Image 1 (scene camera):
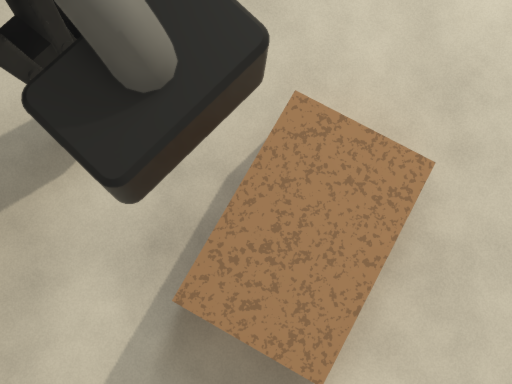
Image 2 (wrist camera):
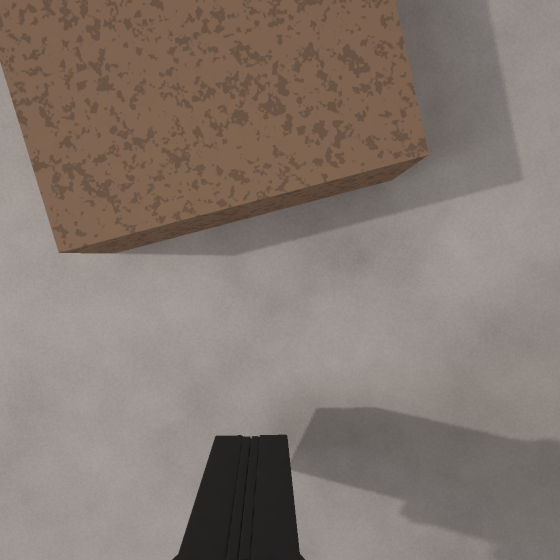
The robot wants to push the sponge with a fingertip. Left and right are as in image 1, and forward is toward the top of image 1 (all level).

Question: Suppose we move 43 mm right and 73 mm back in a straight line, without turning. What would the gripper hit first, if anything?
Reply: The sponge
